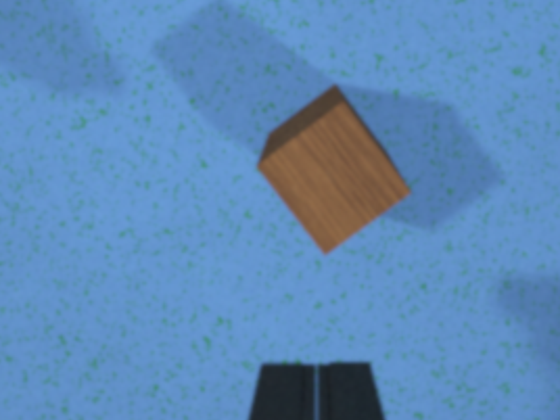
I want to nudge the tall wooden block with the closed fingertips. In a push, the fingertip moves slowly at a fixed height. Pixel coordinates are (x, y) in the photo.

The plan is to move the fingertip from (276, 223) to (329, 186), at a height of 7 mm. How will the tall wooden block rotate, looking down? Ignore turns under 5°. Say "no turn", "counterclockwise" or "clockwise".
counterclockwise
